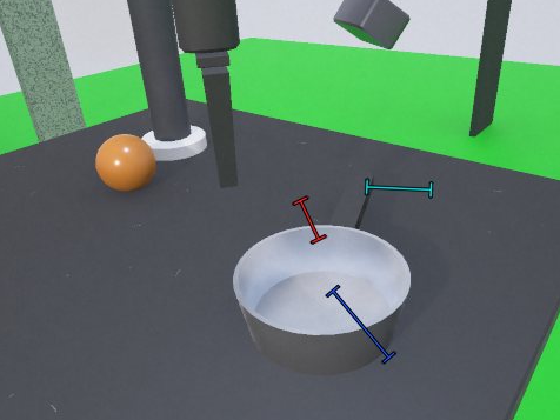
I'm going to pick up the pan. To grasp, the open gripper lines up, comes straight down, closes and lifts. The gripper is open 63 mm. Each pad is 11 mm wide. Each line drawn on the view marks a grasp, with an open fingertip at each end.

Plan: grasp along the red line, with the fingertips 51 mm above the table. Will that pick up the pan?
No.
